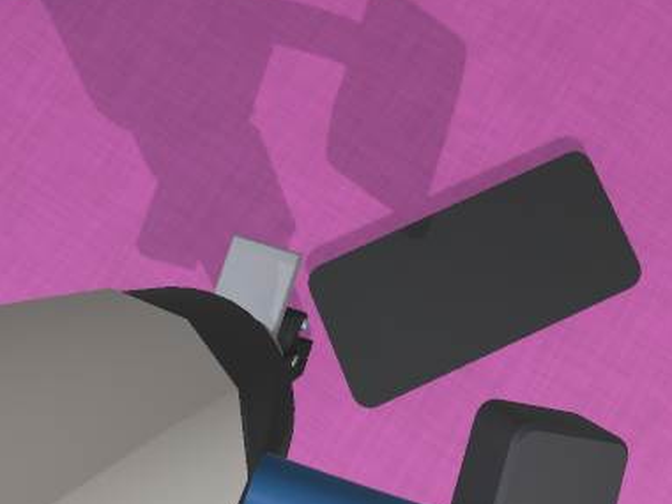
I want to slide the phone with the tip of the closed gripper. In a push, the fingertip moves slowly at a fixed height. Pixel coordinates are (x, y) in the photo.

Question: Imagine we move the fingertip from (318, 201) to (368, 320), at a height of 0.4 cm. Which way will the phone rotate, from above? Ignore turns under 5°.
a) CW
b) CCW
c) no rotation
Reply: b
